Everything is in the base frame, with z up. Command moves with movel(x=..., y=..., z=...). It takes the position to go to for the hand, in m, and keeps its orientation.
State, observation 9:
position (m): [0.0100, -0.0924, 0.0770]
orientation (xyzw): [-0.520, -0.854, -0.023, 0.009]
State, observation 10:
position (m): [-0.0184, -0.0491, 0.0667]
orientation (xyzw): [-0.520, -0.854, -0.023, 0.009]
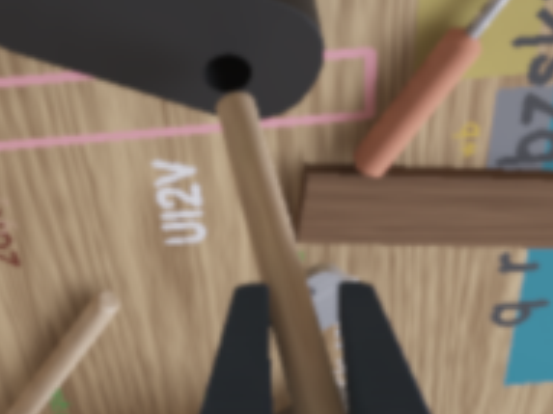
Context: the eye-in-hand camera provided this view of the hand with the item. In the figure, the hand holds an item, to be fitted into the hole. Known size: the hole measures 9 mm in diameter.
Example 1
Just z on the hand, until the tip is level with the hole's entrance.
movel(x=-0.0184, y=-0.0491, z=0.0579)
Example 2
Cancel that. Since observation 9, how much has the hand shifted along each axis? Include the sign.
[-0.0284, 0.0433, -0.0103]
